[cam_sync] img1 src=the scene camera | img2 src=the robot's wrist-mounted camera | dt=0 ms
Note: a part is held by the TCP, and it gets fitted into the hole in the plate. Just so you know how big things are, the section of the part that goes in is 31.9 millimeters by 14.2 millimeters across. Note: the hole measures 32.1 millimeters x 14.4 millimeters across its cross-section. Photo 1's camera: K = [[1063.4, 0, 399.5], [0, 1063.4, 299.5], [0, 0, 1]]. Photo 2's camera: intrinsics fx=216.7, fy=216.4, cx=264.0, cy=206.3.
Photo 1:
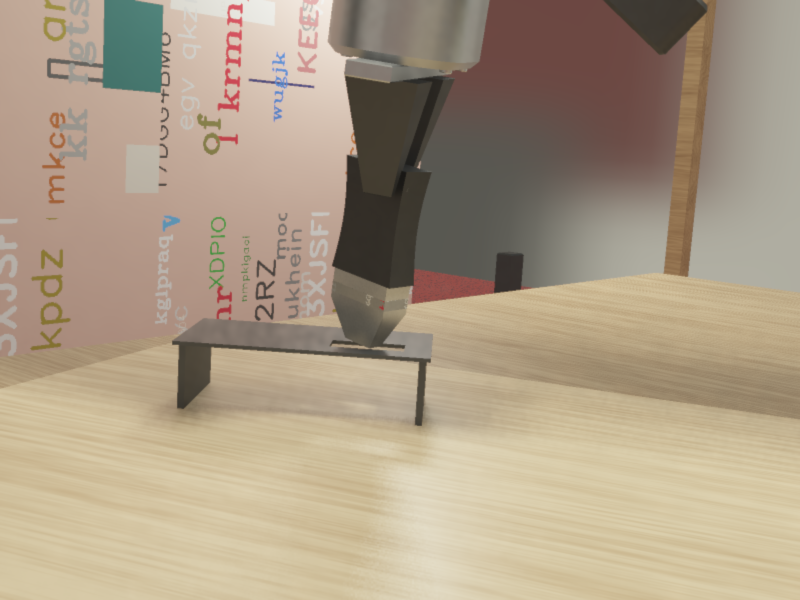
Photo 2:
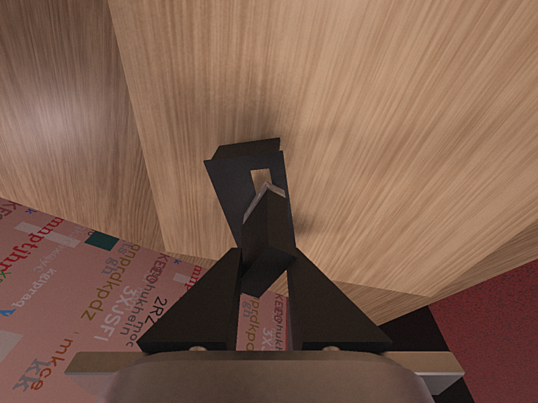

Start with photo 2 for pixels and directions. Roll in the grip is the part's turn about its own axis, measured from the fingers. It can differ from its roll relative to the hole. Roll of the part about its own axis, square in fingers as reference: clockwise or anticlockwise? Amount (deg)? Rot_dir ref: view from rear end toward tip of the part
Clockwise, 30°
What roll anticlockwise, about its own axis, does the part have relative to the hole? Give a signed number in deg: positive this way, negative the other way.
-40
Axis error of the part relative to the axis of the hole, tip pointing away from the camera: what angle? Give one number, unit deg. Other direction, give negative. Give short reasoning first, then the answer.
Tip at [263, 191]
50 mm back along its center line: [263, 234]
If it were straight, that would be at [255, 240]
The difference has a component of 7.0 px nearer to the camera
At about 1.14 px/mm, that's 7.0 / 1.14 = 6.1 mm
Its rear end leans asin(6.1 / 50) = 7° that way, so its tip points further from the camera
Answer: +7
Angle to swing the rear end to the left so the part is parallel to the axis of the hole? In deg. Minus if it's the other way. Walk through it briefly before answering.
Tip at [263, 191]
50 mm back along its center line: [263, 234]
If it were straight, that would be at [255, 240]
The difference has a component of 6.7 px to the right
At about 1.7 px/mm, that's 6.7 / 1.7 = 3.9 mm
Its rear end leans asin(3.9 / 50) = 4° that way, so its tip points to the left
Answer: +4
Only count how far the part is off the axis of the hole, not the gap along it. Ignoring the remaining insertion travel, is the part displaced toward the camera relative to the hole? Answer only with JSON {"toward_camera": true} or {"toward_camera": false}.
{"toward_camera": false}
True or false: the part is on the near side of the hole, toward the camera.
False
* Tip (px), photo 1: [362, 342]
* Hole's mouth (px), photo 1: [367, 345]
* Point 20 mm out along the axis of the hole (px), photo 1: [370, 300]
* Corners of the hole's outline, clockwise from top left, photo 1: [332, 339], [405, 345], [404, 351], [329, 346]
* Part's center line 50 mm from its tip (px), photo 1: [378, 230]
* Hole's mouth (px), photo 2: [263, 187]
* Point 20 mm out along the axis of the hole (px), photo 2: [260, 204]
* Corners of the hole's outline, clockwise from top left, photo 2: [249, 170], [269, 168], [275, 203], [258, 204]
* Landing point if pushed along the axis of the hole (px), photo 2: [263, 190]
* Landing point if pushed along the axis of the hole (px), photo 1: [362, 345]
